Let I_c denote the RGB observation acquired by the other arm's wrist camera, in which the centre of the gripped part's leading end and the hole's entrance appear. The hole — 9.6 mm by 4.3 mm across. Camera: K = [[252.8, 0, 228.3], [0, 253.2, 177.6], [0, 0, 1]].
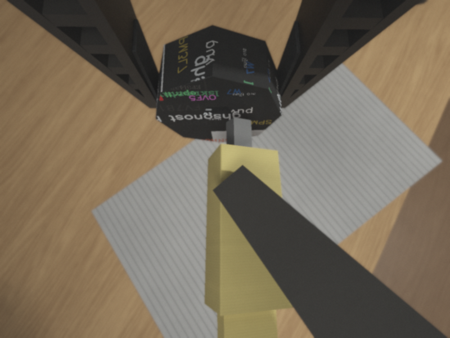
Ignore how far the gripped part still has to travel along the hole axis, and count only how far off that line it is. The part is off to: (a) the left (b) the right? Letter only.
b
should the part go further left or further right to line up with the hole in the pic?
further left
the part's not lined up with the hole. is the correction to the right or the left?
to the left
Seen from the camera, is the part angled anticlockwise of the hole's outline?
No
